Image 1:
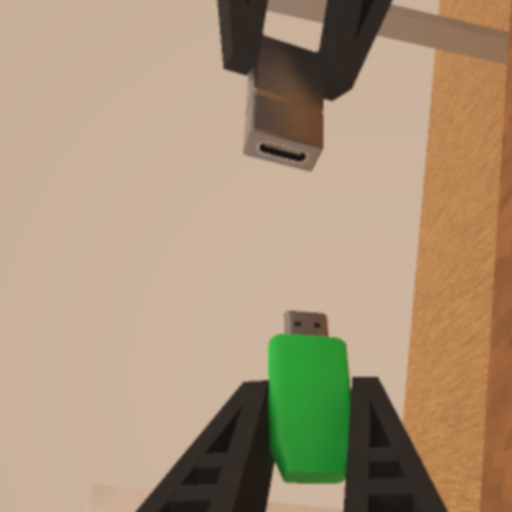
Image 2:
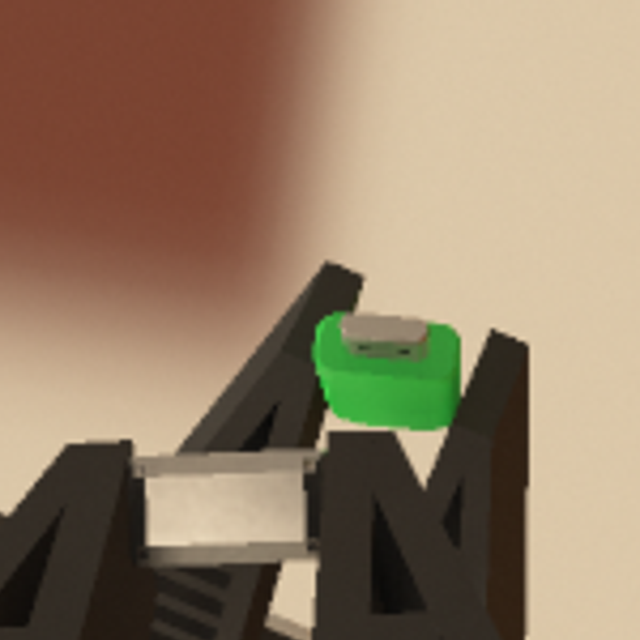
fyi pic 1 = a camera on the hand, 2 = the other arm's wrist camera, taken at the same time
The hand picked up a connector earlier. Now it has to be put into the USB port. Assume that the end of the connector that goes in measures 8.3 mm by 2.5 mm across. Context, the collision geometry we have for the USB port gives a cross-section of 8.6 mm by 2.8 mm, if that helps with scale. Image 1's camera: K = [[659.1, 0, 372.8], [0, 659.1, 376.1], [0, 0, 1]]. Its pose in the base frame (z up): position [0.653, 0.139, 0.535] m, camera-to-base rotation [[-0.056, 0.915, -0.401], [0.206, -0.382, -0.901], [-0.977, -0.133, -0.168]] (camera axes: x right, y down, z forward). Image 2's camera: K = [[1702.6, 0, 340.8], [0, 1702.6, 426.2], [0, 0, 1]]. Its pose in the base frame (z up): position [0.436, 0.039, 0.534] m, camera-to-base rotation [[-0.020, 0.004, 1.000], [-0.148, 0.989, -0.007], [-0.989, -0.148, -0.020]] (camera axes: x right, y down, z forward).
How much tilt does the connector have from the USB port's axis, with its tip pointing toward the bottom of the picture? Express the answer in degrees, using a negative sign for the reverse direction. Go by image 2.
-12

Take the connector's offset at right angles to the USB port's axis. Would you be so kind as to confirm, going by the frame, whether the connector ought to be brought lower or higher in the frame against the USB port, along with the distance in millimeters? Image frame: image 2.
Lower, 15.3 mm

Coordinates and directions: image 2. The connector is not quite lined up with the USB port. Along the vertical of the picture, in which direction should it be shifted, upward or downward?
Downward

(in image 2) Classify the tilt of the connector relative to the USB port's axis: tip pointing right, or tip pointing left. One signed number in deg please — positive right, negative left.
0

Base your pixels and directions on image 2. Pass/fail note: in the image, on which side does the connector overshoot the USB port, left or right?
Right

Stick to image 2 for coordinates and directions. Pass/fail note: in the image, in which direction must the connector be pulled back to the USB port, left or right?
Left

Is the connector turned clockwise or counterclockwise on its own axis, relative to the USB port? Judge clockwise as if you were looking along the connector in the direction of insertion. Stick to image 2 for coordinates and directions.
counterclockwise

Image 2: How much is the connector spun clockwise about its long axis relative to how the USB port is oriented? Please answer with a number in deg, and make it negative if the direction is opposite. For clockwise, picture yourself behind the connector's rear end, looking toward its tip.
-8

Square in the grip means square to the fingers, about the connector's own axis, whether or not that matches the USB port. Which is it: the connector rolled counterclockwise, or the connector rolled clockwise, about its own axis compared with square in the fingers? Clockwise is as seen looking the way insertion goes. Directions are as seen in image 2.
clockwise

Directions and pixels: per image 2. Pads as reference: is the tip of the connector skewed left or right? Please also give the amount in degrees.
left, 5°
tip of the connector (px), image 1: [305, 314]
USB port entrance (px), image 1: [282, 152]
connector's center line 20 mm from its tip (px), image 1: [310, 405]
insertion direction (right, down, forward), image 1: [-0.02, -0.92, 0.39]
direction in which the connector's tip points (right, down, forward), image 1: [-0.10, -0.83, 0.55]
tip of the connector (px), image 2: [384, 327]
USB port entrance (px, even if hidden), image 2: [264, 499]
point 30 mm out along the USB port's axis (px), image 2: [296, 490]
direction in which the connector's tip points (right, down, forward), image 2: [-0.07, -0.22, -0.97]
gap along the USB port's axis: 23.7 mm
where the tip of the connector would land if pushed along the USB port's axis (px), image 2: [373, 305]
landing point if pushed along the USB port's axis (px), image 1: [307, 211]
